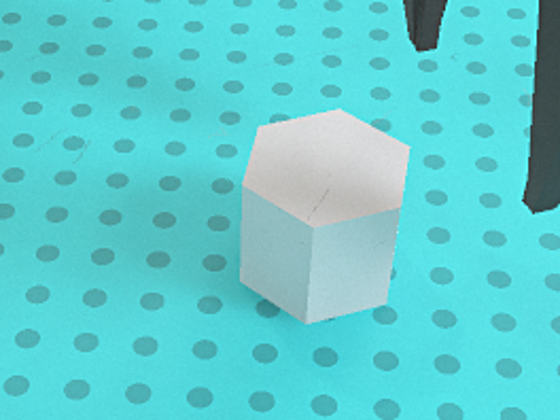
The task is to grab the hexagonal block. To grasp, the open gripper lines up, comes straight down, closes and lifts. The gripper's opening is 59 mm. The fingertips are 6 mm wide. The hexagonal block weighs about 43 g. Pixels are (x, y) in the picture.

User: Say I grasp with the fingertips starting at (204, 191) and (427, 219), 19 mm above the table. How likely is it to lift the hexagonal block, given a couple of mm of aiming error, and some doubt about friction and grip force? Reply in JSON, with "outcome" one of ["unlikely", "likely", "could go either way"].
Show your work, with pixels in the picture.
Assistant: Way in: clear.
The fingers overlap it by 16 mm from their tips.
Width at the pads: 39 mm
Once gripped, the pads press on it head-on.
Weight: about 43 g
Center of mass: (322, 215), 2 mm horizontally from the middle of where it's gripped
The pads can hold that.
Answer: {"outcome": "likely"}
